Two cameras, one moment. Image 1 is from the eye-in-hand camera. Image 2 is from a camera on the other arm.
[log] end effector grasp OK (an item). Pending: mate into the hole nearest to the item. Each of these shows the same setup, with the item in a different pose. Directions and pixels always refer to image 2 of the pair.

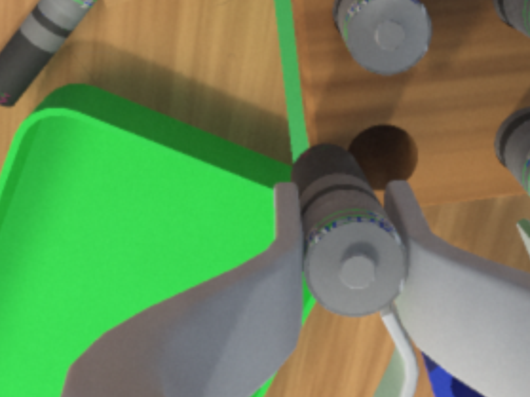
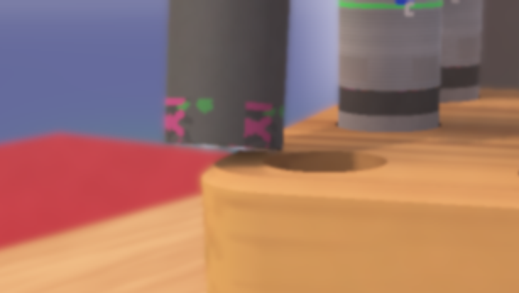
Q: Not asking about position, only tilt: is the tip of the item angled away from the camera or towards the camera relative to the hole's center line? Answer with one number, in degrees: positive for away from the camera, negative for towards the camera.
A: -10

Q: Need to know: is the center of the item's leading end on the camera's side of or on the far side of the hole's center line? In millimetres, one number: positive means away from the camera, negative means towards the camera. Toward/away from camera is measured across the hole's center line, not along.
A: +2.0

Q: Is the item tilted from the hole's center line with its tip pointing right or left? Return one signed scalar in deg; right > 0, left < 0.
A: -4
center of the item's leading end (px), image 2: (223, 148)

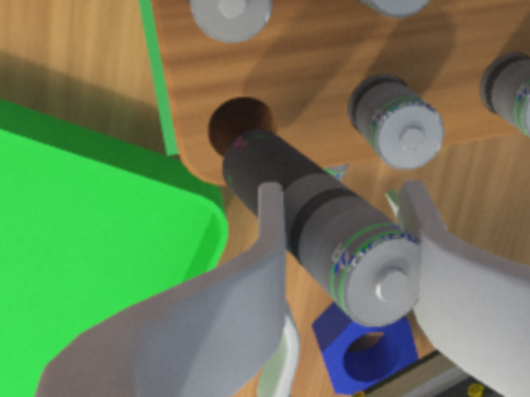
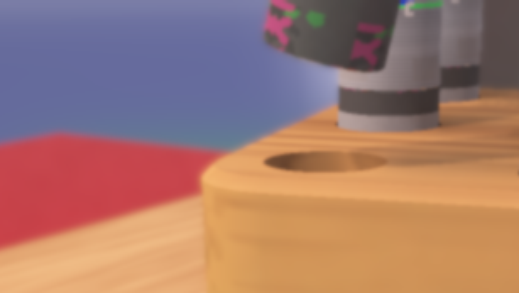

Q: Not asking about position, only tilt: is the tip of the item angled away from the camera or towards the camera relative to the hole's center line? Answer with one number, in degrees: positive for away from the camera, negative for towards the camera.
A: +4

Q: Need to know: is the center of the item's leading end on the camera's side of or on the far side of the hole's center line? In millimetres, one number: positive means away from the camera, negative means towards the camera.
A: -2.8

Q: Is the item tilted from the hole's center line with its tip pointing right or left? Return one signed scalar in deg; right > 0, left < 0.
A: -13
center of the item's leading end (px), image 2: (323, 55)

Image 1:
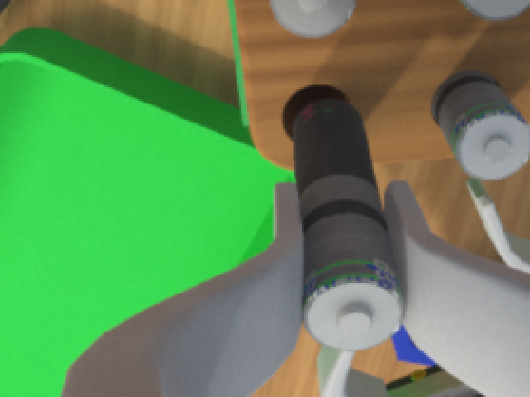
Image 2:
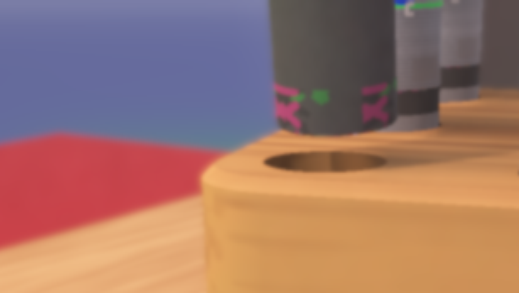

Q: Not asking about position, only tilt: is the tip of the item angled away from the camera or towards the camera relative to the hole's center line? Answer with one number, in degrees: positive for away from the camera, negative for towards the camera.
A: +5

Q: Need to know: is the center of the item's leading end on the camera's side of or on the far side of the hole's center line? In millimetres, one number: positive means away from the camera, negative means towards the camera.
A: -0.9

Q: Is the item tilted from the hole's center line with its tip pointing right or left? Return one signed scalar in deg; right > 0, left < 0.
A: +3
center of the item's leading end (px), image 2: (337, 123)

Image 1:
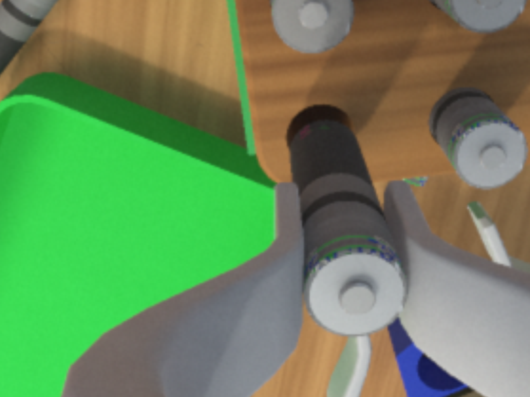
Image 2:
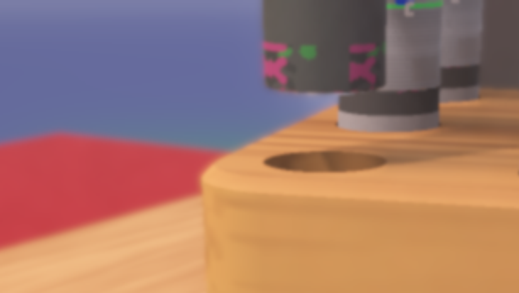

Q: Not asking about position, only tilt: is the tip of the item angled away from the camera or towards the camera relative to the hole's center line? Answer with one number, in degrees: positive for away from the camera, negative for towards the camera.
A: 0

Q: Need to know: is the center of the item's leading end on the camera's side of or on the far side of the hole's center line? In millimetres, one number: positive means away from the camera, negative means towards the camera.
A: 0.0

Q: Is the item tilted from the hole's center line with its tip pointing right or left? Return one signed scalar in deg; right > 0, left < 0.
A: 0
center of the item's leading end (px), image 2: (325, 87)

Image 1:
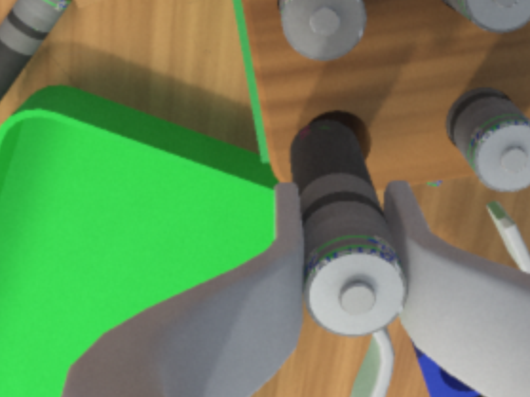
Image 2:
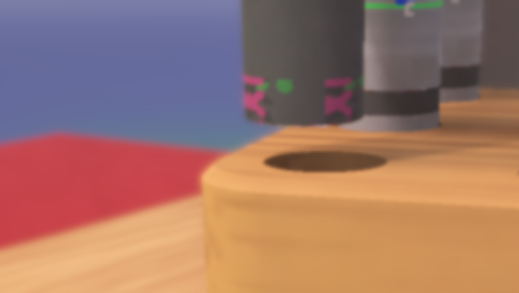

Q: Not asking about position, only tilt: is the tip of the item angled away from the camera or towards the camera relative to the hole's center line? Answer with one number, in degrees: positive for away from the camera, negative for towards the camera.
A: 0

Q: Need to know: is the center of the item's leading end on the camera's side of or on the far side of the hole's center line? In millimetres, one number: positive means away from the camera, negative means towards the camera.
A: +1.4

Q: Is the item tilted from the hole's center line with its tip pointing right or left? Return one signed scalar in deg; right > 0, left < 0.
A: 0
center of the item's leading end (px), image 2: (304, 119)

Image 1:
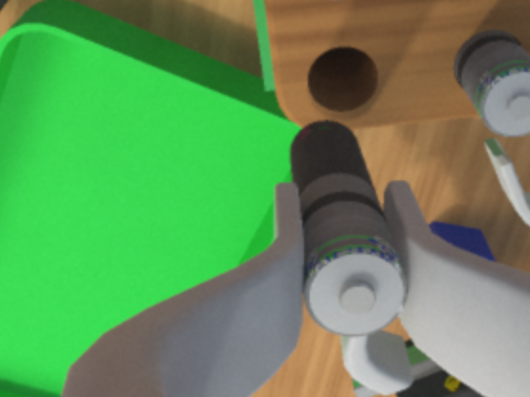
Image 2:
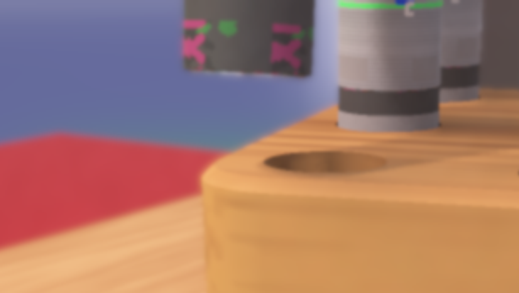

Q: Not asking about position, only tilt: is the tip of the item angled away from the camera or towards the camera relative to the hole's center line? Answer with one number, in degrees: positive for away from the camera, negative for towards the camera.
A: -6

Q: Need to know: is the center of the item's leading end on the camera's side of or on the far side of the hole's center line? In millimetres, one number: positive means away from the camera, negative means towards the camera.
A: -8.3

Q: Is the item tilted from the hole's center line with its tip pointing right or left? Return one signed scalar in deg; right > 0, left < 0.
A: -3
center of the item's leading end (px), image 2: (247, 75)
